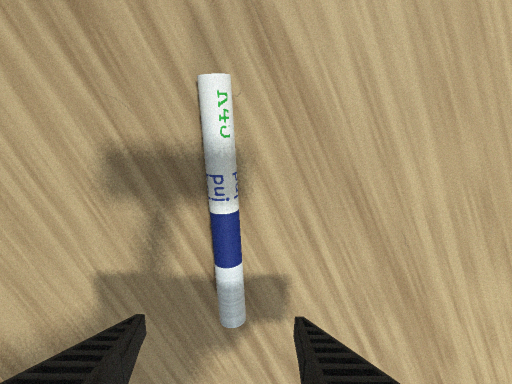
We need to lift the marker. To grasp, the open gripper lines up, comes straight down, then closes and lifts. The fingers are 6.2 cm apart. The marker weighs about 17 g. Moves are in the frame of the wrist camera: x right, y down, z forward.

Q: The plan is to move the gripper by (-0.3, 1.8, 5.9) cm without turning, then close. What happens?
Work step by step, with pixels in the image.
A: Open fingertips: (177, 309) and (277, 310)
Their height above the table: 0.5 cm
Way in: clear.
The fingers overlap it by 1.1 cm from their tips.
Width at the pads: 1.6 cm
Once gripped, the pads press on it head-on.
Weight: about 17 g
Center of mass: (224, 212), 6.7 cm horizontally from the middle of where it's gripped
The pads can hold that.
Answer: It's held firmly, and lifts cleanly.
